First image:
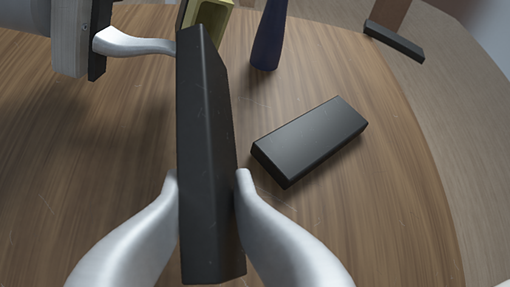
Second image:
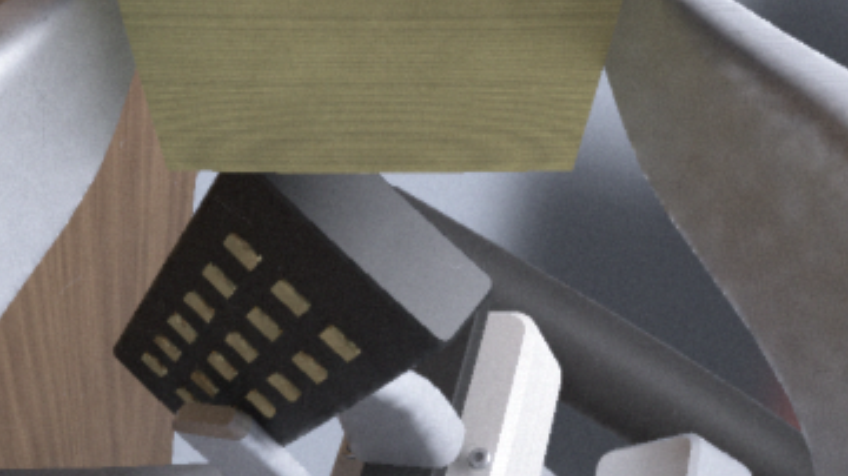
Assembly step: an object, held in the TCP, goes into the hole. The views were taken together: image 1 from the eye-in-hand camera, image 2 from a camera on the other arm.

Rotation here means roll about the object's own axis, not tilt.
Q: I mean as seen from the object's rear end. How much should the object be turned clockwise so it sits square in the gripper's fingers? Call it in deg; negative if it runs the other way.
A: 20
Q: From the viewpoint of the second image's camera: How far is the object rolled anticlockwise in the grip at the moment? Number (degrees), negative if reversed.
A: -20
